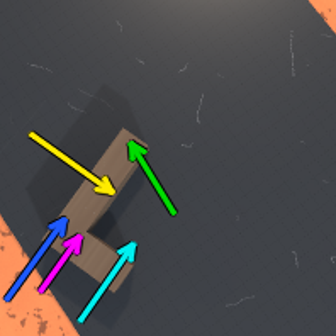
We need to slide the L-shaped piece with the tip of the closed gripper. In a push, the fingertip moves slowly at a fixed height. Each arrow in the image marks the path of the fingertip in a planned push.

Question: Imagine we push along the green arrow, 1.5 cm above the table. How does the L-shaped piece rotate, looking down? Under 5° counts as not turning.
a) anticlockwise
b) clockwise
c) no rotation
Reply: a
